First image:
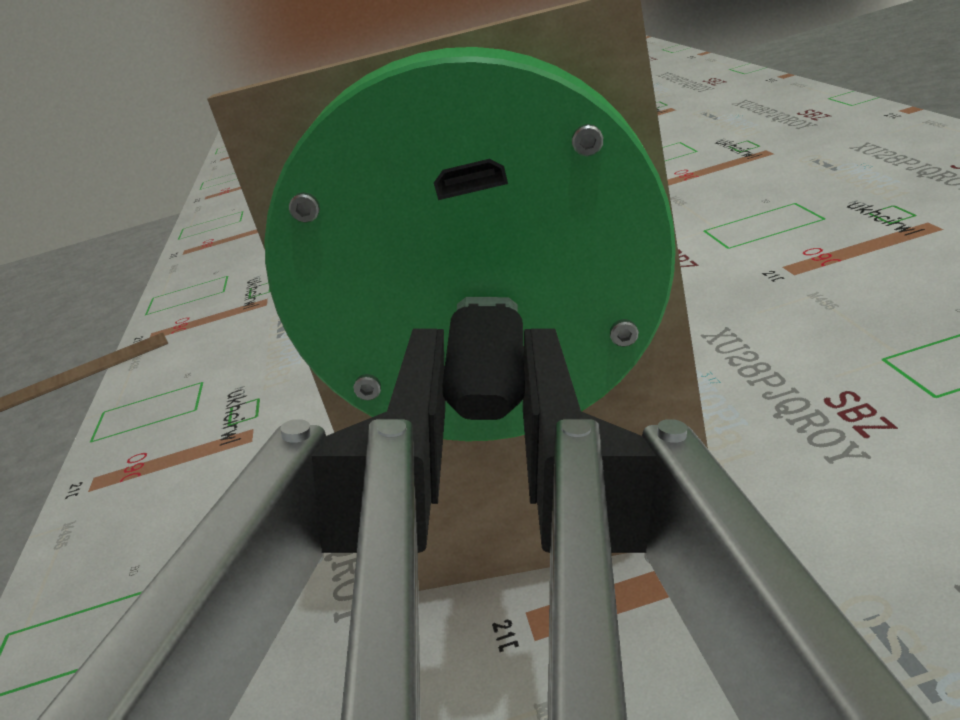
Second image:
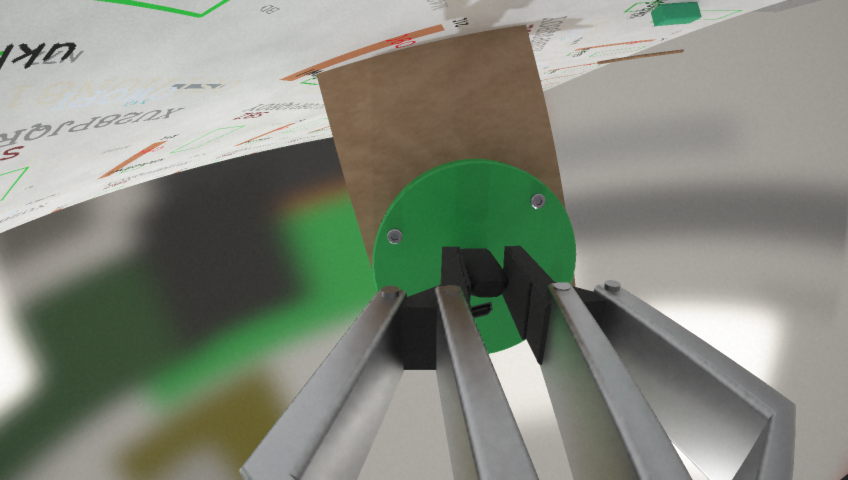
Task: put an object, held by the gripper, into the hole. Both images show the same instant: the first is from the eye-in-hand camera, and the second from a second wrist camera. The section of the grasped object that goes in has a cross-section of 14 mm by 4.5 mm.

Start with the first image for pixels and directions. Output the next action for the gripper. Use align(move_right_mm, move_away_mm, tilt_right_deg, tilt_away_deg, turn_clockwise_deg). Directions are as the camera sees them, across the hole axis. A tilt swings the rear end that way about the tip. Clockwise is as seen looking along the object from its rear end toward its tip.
align(-5.1, -29.5, 1, -2, -14)
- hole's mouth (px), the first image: (469, 178)
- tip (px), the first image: (487, 305)
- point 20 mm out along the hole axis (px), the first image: (467, 206)
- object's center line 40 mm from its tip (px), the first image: (483, 397)
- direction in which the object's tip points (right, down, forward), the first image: [0.02, -0.50, 0.87]
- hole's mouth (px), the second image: (475, 311)
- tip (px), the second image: (470, 252)
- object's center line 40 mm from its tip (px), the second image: (486, 285)
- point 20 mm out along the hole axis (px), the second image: (482, 332)
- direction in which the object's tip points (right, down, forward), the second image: [-0.03, -0.24, 0.97]
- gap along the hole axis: 1.9 mm
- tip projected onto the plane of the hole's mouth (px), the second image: (469, 251)
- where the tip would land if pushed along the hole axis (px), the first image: (487, 301)
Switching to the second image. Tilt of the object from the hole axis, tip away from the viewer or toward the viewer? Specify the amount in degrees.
away, 2 deg
